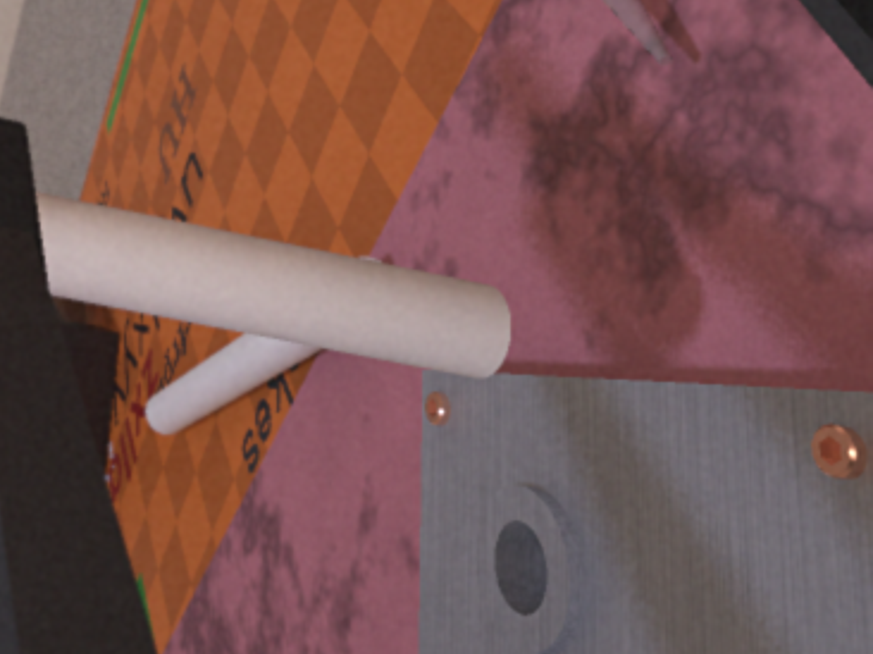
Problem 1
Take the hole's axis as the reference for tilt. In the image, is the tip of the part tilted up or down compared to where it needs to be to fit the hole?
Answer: down
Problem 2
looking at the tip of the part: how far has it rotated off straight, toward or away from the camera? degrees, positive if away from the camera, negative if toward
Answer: +2.8°
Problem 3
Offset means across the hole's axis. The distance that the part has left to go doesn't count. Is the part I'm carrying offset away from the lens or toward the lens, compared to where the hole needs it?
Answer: It's offset toward the lens.
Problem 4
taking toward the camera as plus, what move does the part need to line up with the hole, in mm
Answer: -19.7 mm
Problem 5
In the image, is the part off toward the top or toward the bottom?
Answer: Top
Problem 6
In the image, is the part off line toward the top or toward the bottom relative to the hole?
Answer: Toward the top
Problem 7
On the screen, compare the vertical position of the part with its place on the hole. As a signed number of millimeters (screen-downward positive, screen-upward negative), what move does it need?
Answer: +26.5 mm
